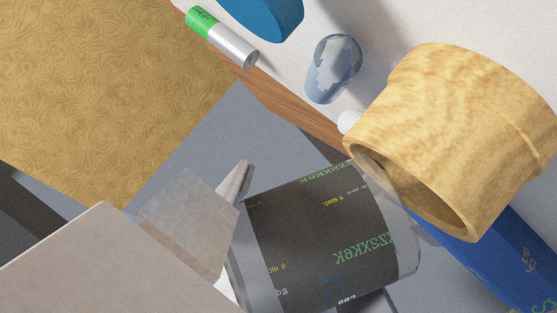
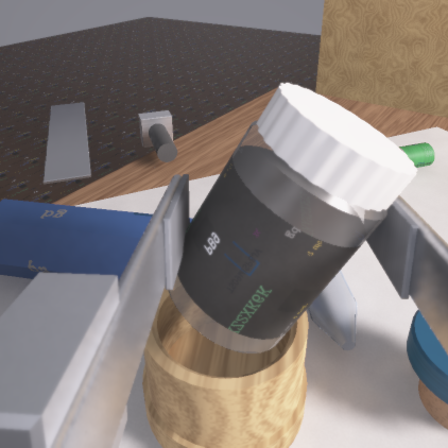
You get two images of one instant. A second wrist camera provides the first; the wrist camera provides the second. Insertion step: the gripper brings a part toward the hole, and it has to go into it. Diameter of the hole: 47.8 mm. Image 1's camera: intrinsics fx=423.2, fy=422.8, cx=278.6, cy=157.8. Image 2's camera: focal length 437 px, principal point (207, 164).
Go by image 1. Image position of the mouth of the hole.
(404, 189)
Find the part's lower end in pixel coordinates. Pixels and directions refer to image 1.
(389, 211)
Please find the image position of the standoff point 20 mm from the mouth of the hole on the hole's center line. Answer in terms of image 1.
(370, 231)
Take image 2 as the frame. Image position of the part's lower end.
(223, 296)
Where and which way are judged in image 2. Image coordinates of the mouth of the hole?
(223, 313)
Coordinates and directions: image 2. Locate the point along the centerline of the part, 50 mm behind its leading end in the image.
(304, 185)
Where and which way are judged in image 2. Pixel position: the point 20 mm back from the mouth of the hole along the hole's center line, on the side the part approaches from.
(223, 270)
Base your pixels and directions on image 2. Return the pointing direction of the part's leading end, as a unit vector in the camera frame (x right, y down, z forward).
[-0.46, 0.78, 0.41]
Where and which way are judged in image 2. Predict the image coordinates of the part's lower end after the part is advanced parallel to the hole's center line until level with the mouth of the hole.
(223, 318)
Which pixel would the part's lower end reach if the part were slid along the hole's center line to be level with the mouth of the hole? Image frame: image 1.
(407, 190)
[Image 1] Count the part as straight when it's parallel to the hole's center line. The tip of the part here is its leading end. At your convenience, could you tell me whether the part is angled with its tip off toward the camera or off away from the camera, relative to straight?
Away
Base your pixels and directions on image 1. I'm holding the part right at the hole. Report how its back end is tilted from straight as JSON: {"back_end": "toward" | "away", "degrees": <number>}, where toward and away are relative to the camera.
{"back_end": "toward", "degrees": 10.0}
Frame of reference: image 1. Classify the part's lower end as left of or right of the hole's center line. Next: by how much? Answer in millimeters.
Right, 0.8 mm
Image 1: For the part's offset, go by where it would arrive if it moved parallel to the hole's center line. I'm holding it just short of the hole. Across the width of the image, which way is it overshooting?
To the right.
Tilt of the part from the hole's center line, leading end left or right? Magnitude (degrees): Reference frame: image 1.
Right, 27.2 deg
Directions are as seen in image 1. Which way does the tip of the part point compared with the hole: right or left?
Right
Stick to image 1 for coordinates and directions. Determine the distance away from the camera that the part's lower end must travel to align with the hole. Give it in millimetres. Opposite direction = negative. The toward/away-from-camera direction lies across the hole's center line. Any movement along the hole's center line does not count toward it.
2.0
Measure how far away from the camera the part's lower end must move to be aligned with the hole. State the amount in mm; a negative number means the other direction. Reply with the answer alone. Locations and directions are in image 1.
2.0
